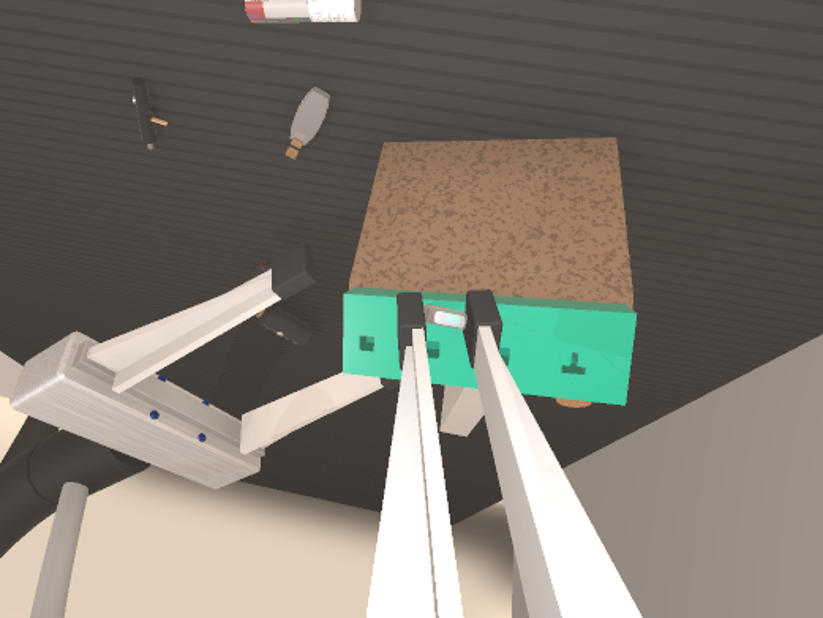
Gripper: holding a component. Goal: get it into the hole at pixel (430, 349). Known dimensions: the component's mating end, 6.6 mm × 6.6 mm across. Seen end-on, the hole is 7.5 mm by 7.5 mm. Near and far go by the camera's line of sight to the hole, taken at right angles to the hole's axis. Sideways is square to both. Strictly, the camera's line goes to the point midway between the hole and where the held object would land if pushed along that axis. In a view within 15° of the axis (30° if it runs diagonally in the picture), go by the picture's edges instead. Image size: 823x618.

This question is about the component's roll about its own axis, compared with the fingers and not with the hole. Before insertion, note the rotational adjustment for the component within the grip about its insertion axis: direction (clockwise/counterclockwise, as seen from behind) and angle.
Counterclockwise, 13°
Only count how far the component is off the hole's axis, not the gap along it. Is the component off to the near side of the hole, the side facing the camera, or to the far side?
near
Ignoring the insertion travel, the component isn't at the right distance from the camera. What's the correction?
Move it farther from the camera.
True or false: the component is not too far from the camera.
True
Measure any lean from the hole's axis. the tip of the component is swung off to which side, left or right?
left
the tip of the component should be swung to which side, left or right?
right
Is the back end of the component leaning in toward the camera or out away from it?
toward
